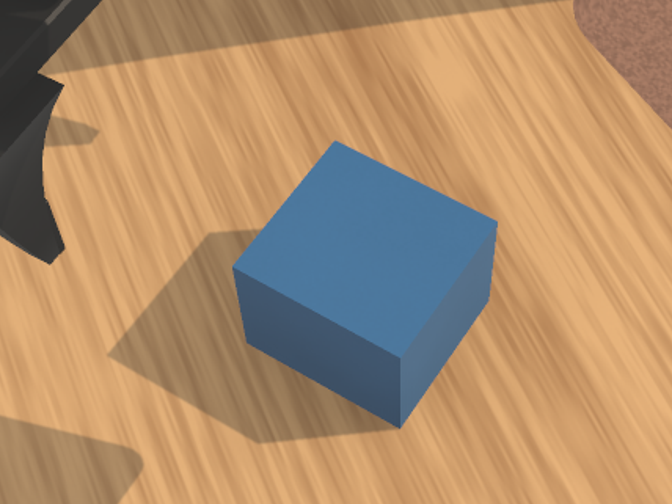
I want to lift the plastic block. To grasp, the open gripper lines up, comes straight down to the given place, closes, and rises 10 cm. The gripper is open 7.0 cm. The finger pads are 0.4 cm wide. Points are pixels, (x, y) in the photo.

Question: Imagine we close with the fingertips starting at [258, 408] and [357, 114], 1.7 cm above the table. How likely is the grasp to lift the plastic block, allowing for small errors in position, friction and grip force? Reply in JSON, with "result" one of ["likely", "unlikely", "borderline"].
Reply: {"result": "borderline"}
